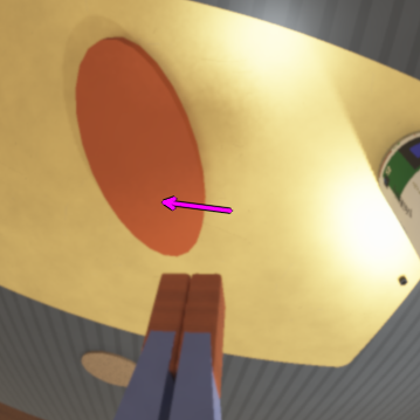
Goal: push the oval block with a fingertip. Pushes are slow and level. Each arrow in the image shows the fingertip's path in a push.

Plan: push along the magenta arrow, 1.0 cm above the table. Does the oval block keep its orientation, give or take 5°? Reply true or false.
false
